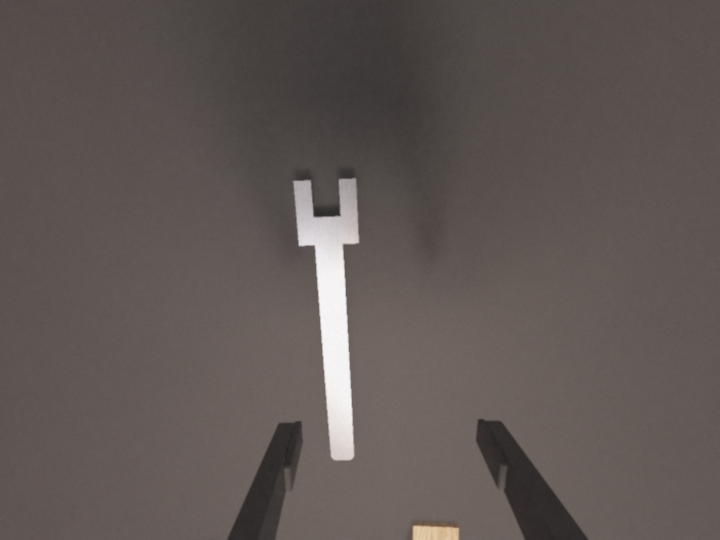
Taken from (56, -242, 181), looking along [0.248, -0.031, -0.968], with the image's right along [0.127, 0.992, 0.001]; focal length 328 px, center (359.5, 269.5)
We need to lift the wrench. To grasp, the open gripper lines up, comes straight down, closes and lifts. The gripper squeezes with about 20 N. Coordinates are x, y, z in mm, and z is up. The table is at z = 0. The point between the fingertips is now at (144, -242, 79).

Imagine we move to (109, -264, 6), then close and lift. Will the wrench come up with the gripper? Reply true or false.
true

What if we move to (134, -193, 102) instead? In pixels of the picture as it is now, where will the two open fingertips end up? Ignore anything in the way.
(450, 440) and (672, 438)

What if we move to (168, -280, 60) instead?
(236, 455) and (379, 454)

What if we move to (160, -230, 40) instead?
(346, 398) and (476, 397)

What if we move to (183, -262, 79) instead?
(270, 519) and (430, 518)

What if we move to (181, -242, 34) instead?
(328, 428) and (449, 427)

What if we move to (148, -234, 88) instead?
(325, 458) and (510, 456)

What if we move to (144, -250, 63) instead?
(291, 405) and (445, 403)

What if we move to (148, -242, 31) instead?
(319, 370) and (444, 369)
